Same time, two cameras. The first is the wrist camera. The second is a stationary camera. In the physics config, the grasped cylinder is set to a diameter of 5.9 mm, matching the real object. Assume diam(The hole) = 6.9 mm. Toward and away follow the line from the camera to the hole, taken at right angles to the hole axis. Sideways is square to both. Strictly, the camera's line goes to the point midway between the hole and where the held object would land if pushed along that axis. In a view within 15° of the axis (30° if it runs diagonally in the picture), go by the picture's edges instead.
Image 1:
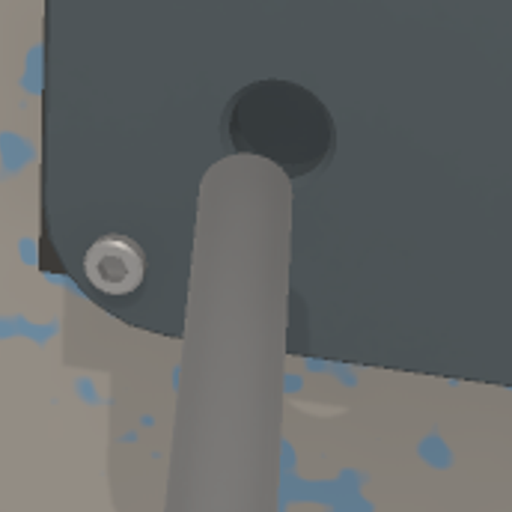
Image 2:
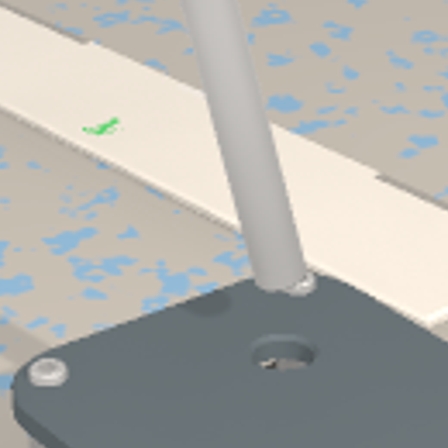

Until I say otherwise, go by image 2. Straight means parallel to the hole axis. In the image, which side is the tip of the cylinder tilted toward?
Right
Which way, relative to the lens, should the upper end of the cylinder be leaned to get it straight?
Away from the lens
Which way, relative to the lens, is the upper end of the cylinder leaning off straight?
Toward the lens
